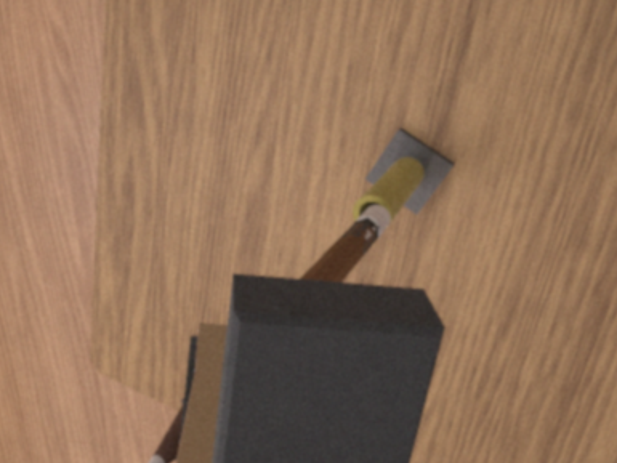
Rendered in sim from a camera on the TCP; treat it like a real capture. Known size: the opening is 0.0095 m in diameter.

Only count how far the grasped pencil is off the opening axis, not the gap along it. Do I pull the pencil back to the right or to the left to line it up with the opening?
left
